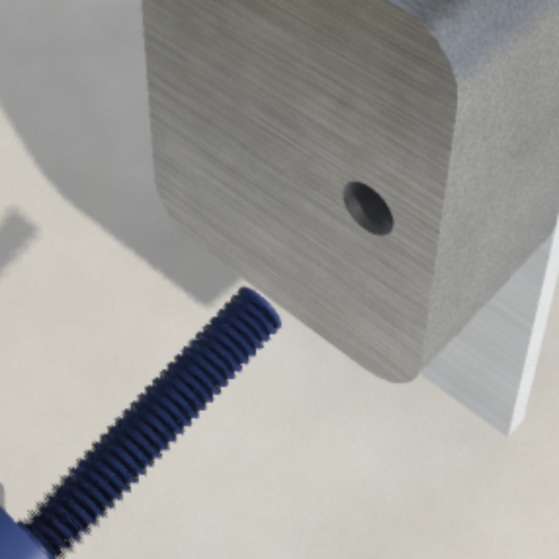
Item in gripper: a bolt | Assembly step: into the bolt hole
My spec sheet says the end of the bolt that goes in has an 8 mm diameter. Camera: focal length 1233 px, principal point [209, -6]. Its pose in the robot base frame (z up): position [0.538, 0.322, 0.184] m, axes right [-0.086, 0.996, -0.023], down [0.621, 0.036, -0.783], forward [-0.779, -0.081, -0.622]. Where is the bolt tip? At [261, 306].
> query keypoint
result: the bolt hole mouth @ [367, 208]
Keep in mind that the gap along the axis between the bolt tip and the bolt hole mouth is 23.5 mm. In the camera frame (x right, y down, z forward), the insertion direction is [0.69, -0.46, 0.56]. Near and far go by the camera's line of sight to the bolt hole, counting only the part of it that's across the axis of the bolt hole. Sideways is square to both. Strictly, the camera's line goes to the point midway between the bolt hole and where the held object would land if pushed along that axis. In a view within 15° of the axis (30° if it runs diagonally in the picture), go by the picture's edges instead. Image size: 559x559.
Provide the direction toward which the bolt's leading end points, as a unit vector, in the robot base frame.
[-0.75, 0.62, 0.20]

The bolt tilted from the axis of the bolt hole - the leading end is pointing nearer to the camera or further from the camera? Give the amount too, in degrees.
nearer, 11°

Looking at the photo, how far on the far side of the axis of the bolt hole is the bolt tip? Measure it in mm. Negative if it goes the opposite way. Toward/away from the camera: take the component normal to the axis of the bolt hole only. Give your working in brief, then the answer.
Leading end at [261, 306], bolt hole at [367, 208]
Gap along the axis ≈ 23.5 mm
Pushed straight in, it lands at [367, 211]
Its miss has a component of 1.8 px further from the camera
Scale that way ≈ 3.71 px/mm
Offset = 1.8 / 3.71 = 0.5 mm
=> 0.5

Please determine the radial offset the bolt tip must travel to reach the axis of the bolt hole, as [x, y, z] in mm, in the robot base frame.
[0.0, 0.0, 0.5]

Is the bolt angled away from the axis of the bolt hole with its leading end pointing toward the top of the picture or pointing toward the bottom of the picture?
up

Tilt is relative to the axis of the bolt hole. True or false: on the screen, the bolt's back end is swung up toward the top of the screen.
False

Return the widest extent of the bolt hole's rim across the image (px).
66 px

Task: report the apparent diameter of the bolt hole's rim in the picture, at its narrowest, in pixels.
35 px

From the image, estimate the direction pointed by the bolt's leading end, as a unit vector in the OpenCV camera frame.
[0.68, -0.61, 0.41]

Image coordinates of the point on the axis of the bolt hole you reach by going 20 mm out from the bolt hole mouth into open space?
[278, 288]

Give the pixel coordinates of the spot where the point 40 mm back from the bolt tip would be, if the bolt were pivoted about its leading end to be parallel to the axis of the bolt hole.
[38, 507]

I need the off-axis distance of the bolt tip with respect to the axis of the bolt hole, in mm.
0.5 mm
